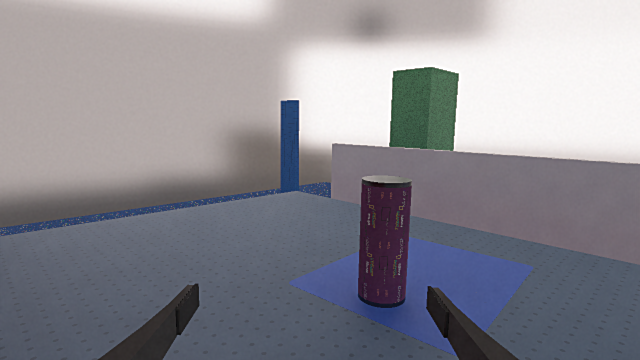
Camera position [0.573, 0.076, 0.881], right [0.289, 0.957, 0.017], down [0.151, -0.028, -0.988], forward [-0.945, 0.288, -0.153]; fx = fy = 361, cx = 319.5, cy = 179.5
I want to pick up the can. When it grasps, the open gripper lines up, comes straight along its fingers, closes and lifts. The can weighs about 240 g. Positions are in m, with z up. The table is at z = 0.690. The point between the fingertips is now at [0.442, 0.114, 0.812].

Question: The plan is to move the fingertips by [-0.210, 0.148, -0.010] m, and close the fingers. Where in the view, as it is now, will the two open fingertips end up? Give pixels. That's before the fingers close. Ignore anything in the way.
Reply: [350, 198] and [435, 199]

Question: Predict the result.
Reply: It's held firmly, and lifts cleanly.
